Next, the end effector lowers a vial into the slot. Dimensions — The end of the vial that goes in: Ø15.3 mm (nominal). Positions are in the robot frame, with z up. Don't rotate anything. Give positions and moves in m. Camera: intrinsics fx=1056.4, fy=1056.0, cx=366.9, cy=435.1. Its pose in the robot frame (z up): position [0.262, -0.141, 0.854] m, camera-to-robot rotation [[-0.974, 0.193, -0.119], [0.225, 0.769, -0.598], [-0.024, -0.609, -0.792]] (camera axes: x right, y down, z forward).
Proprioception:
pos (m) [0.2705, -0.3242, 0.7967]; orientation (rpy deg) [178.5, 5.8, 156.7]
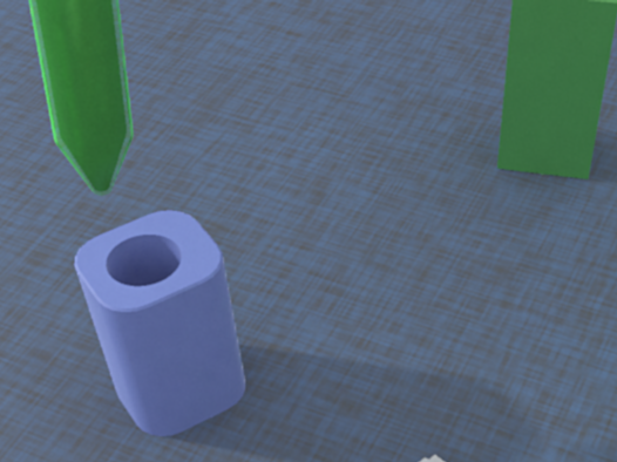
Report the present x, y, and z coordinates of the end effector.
[0.2705, -0.3242, 0.7967]

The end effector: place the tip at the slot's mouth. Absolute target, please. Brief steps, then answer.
Now at [0.2705, -0.3242, 0.7967]
Move by [-0.0049, 0.0029, -0.0182]
x: 0.2705 - 0.0049 = 0.2656
y: -0.3242 + 0.0029 = -0.3213
z: 0.7967 - 0.0182 = 0.7785
Answer: [0.2656, -0.3213, 0.7785]
